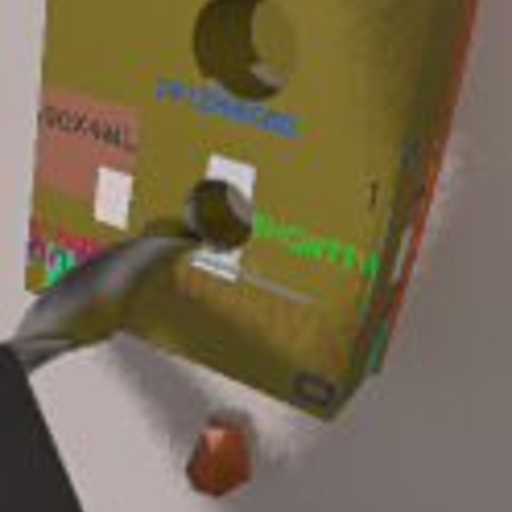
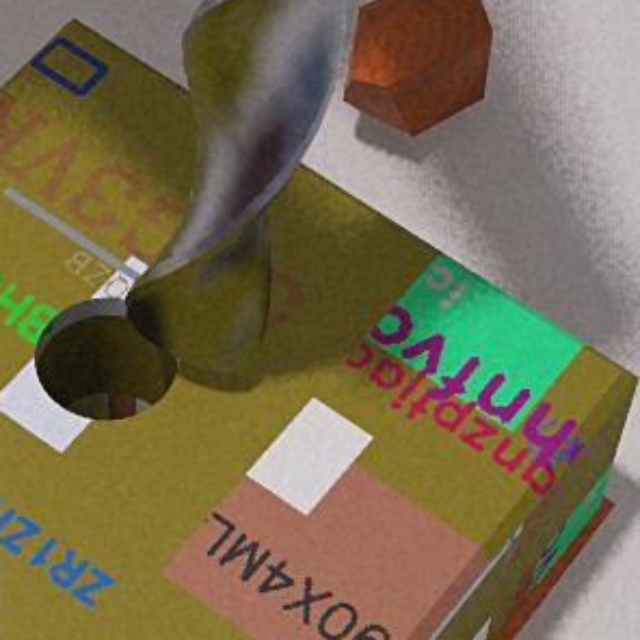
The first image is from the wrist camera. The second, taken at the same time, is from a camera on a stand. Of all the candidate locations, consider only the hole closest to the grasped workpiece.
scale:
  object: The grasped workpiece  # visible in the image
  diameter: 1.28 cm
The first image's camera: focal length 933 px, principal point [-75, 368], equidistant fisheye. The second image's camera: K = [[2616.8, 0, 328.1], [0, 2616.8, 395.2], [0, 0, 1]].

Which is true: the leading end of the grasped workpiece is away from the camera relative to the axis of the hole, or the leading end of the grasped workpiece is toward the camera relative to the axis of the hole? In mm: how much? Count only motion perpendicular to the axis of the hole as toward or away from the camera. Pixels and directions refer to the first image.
away, 7 mm

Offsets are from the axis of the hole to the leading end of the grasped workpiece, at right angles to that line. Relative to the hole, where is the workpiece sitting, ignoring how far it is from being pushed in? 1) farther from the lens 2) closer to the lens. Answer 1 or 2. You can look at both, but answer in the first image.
1

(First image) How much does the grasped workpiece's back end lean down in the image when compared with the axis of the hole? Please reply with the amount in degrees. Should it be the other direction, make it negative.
+7

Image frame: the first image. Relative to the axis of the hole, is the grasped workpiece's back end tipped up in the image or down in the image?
down

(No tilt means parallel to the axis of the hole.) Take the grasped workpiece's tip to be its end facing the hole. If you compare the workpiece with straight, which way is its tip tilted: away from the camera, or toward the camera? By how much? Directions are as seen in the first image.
Toward the camera, 9 degrees

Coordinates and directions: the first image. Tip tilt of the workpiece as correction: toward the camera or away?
As correction, the tip should be tilted 9° away from the camera.

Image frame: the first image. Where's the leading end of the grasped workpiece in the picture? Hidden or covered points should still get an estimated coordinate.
[172, 235]

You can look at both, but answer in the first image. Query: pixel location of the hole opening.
[217, 216]

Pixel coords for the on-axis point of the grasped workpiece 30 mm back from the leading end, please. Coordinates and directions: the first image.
[63, 324]

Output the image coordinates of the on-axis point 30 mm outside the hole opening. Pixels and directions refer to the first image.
[122, 269]

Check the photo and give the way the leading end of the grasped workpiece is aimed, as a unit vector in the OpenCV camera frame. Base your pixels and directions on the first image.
[0.70, -0.52, 0.49]

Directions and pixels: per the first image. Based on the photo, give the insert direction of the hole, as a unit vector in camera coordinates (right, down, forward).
[0.68, -0.38, 0.63]

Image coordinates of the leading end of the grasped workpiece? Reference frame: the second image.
[189, 336]

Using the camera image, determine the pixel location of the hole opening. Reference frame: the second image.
[106, 358]

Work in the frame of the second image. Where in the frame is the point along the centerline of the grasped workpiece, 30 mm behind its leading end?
[249, 101]

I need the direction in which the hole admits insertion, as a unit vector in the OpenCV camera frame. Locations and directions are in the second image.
[-0.06, 0.51, 0.86]

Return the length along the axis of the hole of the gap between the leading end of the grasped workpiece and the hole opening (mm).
4 mm

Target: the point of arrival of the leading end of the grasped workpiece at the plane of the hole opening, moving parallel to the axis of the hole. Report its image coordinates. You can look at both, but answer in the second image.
[188, 358]

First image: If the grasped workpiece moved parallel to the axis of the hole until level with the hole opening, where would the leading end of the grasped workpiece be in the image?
[183, 230]
